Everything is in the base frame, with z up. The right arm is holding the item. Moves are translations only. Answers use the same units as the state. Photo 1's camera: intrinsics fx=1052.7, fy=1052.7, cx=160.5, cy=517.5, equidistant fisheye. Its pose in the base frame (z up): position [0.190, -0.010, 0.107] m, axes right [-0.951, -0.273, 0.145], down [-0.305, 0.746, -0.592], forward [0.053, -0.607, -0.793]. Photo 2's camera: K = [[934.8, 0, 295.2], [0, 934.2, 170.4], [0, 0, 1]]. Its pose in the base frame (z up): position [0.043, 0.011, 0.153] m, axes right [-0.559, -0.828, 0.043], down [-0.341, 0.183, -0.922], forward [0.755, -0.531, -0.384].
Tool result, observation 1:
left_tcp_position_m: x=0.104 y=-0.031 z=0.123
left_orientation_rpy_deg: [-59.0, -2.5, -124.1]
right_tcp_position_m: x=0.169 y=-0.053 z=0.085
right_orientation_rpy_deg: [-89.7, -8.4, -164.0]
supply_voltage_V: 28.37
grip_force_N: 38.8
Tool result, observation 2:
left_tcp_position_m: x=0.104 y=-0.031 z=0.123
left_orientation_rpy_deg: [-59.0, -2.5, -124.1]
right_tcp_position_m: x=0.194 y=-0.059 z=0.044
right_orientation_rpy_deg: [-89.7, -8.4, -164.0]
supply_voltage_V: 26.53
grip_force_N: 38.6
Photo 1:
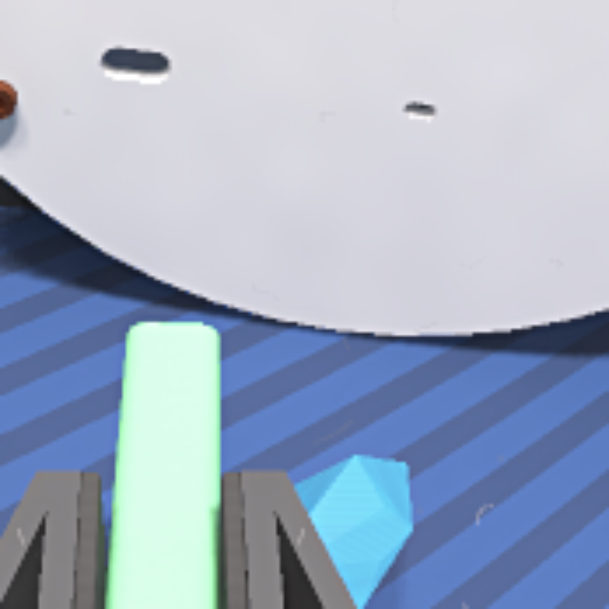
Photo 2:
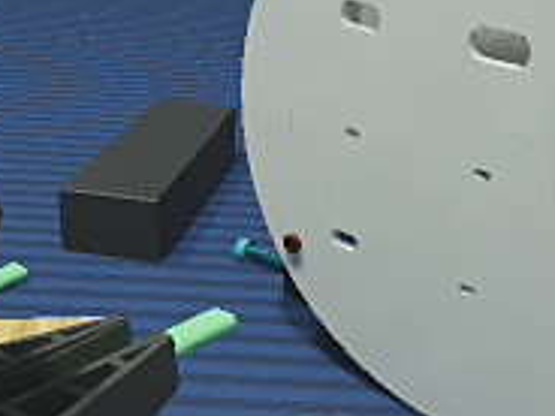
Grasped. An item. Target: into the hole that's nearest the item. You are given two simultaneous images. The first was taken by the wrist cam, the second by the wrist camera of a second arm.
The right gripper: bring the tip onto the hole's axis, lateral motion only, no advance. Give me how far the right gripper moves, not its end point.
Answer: x=0.005 y=0.001 z=0.000
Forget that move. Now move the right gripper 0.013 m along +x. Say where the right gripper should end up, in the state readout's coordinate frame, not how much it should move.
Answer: x=0.207 y=-0.059 z=0.044
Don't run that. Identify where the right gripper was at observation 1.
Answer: x=0.169 y=-0.053 z=0.085
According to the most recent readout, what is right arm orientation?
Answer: [-89.7, -8.4, -164.0]
